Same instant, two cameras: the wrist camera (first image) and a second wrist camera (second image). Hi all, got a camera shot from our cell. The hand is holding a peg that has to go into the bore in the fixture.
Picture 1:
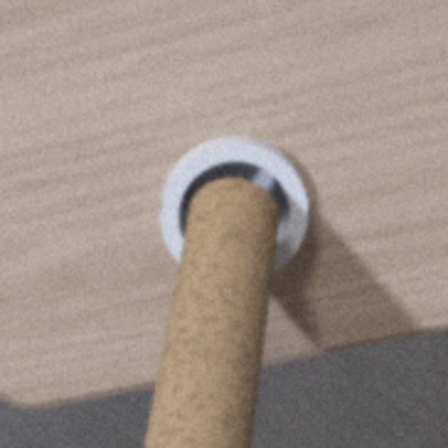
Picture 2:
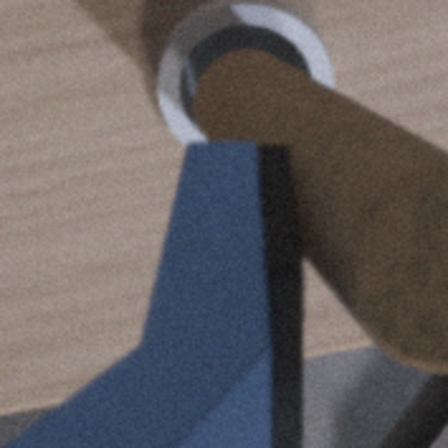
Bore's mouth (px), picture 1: [234, 216]
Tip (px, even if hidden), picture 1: [234, 213]
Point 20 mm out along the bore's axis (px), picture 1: [240, 283]
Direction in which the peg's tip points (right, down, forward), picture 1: [0.14, -0.74, 0.66]
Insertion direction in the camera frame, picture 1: [0.03, -0.52, 0.85]
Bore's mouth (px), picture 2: [245, 87]
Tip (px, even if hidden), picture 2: [246, 103]
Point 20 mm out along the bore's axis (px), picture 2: [252, 183]
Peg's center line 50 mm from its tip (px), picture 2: [363, 200]
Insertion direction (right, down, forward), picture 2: [0.02, -0.26, 0.96]
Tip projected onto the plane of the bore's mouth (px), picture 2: [246, 96]
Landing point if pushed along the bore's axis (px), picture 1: [234, 208]

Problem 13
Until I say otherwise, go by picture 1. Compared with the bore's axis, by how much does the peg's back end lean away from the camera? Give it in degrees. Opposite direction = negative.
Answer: 16

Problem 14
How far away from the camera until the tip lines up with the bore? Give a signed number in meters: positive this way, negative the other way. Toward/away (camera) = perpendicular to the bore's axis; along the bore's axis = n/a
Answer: 0.0009

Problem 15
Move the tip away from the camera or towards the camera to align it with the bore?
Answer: Away

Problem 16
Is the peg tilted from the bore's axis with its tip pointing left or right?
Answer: Right

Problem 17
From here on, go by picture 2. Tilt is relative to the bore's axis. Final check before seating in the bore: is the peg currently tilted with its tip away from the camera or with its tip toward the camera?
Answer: It is tilted with its tip 16° away from the camera.

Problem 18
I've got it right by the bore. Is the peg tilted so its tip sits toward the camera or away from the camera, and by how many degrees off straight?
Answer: Tip away from the camera, 16°
